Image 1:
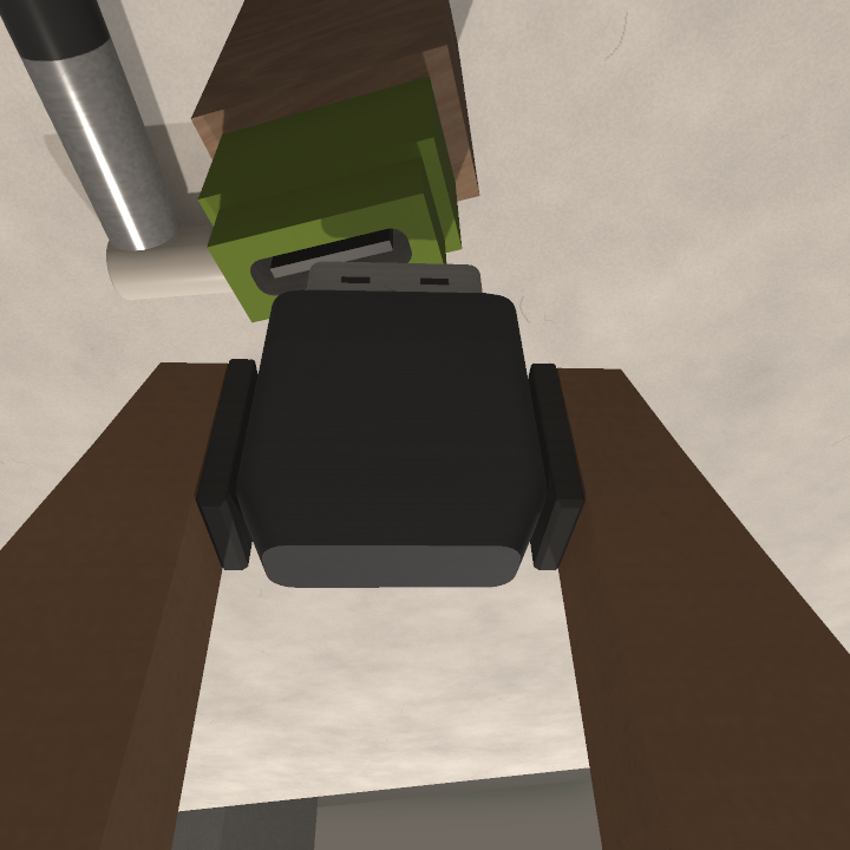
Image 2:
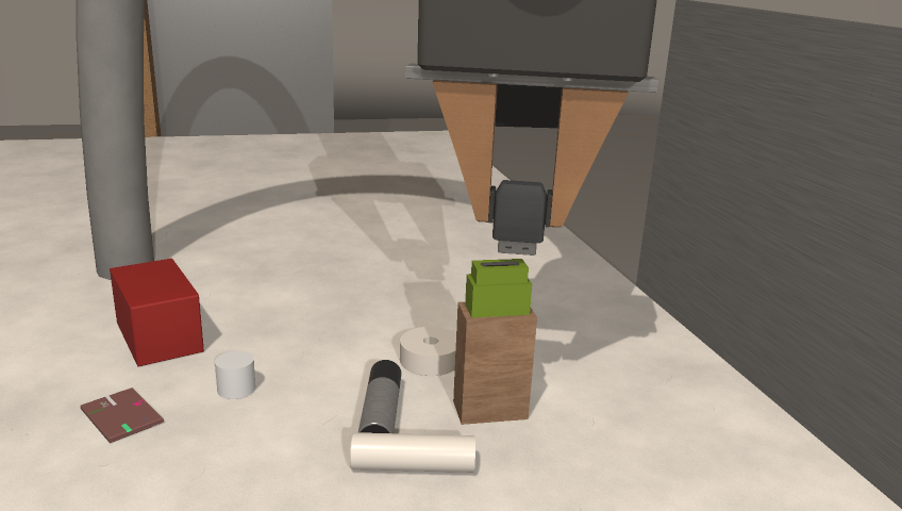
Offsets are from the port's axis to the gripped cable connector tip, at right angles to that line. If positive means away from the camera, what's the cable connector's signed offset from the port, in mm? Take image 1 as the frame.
-3.0 mm
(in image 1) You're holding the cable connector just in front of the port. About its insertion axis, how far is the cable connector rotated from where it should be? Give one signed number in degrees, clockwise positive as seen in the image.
+17°
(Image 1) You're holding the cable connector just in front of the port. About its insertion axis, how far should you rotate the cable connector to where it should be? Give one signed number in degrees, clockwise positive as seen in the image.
-17°
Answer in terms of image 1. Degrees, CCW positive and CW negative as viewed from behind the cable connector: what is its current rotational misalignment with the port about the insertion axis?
-17°
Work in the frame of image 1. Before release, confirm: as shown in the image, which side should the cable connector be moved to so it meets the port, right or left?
Left
